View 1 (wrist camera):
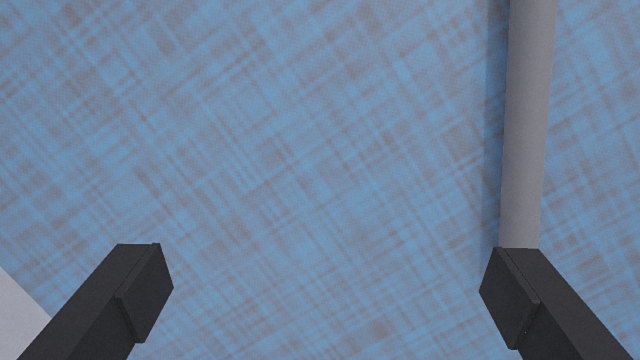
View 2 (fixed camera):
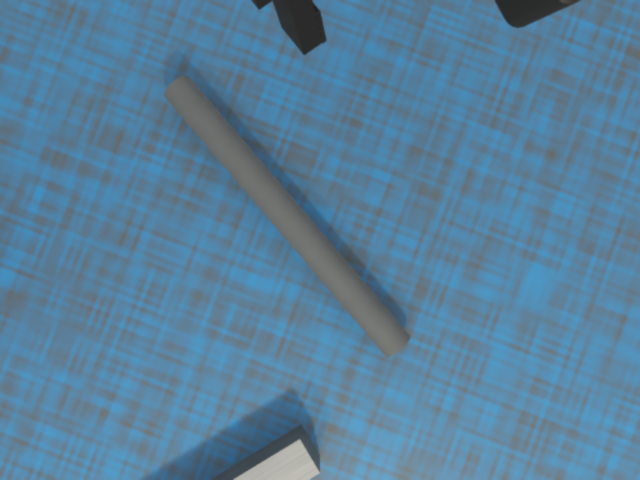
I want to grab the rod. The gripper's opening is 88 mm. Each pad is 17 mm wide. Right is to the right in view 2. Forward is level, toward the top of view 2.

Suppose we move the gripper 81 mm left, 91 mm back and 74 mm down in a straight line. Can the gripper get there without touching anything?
Yes
